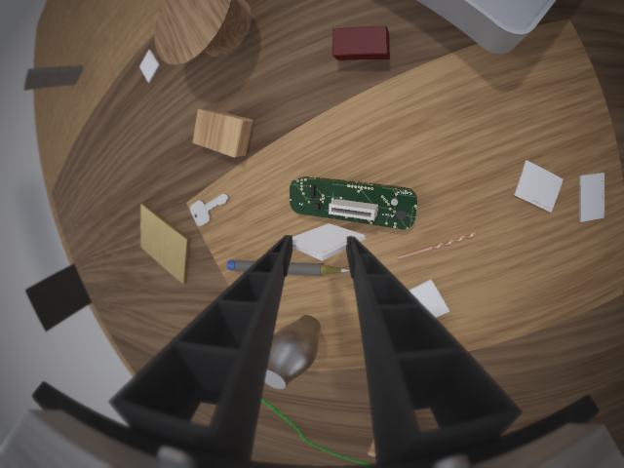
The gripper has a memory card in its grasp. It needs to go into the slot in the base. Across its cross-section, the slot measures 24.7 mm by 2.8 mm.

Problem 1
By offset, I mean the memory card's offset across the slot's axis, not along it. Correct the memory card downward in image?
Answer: No

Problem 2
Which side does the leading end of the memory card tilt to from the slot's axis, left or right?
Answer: Right

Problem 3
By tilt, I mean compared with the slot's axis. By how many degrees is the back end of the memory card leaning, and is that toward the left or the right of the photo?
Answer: 22.1°, toward the left.

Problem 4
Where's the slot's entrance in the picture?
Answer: (351, 212)

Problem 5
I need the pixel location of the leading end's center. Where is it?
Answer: (346, 230)

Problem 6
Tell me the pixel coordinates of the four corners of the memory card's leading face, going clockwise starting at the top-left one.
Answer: (329, 223), (365, 235), (365, 238), (328, 226)

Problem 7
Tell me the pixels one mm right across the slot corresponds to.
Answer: 1.6

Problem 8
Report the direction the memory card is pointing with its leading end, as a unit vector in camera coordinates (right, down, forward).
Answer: [0.71, -0.27, 0.66]

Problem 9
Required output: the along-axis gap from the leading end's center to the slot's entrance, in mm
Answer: 23.3 mm

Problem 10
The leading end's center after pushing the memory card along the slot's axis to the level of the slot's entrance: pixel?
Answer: (356, 217)

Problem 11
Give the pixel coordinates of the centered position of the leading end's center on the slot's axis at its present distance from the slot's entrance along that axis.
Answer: (340, 224)

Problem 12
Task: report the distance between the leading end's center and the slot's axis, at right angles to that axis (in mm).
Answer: 4.7 mm
